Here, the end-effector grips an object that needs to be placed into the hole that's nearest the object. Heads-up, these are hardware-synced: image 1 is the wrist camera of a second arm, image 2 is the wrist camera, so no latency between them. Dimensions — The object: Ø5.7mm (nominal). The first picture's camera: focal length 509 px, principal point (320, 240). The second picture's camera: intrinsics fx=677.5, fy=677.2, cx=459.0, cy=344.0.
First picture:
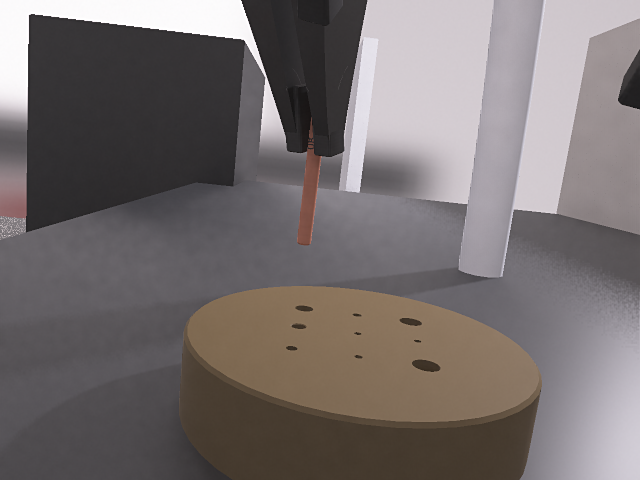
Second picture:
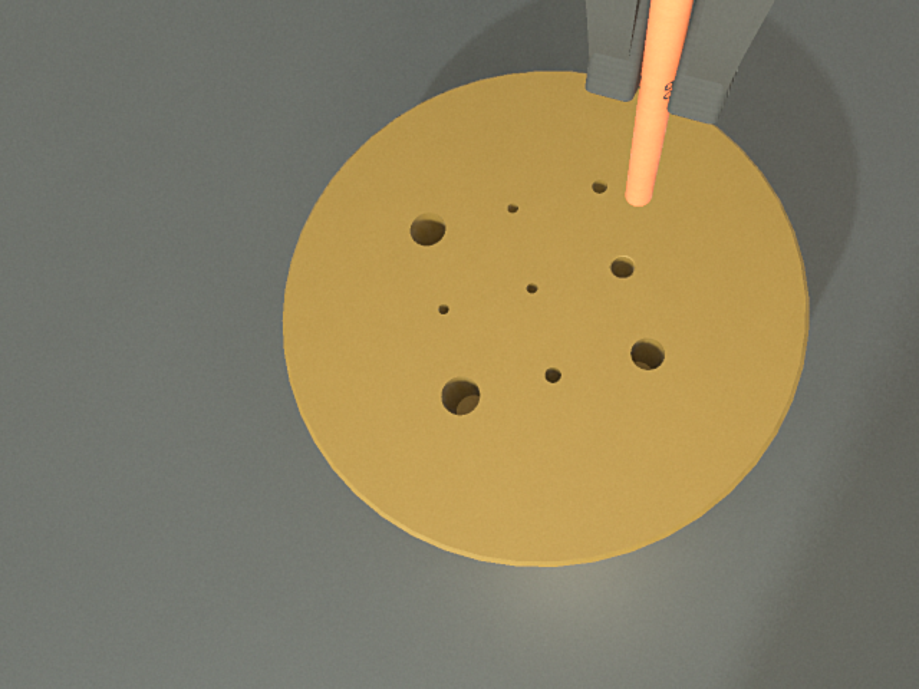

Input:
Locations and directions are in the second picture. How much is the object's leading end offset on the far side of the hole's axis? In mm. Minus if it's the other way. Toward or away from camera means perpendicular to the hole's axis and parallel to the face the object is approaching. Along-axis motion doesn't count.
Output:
2.6

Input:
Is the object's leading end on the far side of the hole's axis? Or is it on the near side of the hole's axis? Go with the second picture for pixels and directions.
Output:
Far side

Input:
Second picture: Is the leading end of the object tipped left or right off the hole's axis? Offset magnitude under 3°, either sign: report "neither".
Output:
neither

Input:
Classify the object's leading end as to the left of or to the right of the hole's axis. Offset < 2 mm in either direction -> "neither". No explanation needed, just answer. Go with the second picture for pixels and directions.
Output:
neither
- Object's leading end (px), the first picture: (303, 244)
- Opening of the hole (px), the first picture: (298, 326)
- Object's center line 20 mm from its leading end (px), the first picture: (309, 195)
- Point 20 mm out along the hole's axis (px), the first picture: (303, 279)
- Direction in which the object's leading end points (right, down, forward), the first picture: [-0.12, 0.98, 0.18]
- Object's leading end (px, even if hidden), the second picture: (638, 196)
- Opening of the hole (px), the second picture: (622, 266)
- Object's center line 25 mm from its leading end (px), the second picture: (649, 131)
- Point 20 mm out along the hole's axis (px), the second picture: (629, 235)
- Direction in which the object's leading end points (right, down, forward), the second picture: [0.17, 0.27, 0.95]
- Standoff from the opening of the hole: 35.3 mm
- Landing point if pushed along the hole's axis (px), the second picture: (625, 258)
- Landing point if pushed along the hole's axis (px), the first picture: (294, 327)

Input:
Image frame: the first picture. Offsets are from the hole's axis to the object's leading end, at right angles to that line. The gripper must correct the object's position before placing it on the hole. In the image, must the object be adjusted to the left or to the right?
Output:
To the right
